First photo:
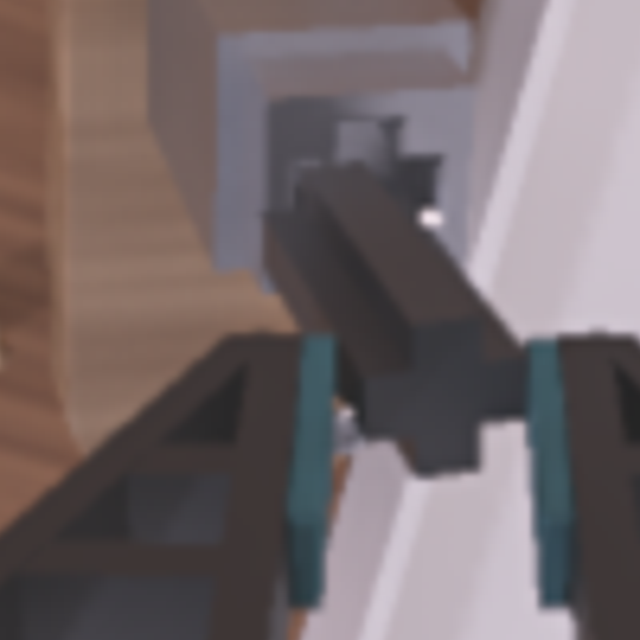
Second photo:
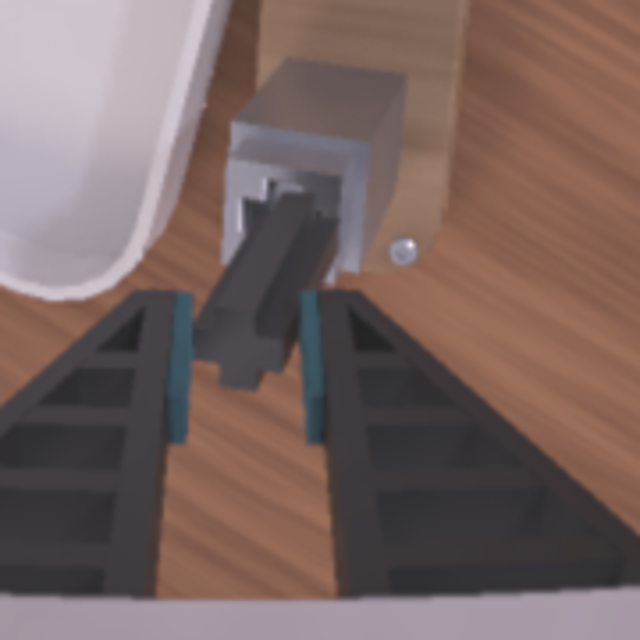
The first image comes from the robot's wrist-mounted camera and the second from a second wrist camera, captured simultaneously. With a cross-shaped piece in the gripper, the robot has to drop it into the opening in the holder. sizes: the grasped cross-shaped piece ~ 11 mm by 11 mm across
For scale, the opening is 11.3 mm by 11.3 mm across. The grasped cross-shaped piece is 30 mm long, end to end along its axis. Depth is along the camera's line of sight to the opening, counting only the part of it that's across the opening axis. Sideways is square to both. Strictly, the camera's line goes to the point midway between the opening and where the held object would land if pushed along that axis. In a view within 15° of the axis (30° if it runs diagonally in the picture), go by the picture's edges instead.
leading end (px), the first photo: (334, 232)
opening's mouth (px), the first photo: (368, 191)
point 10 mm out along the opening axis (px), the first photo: (403, 247)
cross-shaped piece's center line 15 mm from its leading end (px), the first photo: (387, 309)
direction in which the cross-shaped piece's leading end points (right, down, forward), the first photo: [-0.28, -0.29, 0.92]
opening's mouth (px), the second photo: (280, 221)
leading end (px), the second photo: (300, 229)
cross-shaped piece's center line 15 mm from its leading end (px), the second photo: (270, 285)
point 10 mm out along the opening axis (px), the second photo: (261, 252)
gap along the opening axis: 4.0 mm
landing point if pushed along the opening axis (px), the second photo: (307, 217)
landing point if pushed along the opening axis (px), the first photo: (321, 210)
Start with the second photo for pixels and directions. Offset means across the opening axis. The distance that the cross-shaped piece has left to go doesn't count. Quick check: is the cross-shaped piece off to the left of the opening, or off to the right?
It's off to the right.
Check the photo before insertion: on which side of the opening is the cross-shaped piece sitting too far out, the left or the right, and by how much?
The right, 2.7 mm
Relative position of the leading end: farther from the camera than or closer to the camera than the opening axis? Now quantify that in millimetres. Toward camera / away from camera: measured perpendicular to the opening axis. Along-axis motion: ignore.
2.7 mm closer
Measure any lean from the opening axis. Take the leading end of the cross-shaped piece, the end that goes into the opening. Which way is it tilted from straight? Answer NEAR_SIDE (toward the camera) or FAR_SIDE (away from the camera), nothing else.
NEAR_SIDE
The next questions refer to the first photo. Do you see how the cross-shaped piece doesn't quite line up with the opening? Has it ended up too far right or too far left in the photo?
It's ended up too far left.
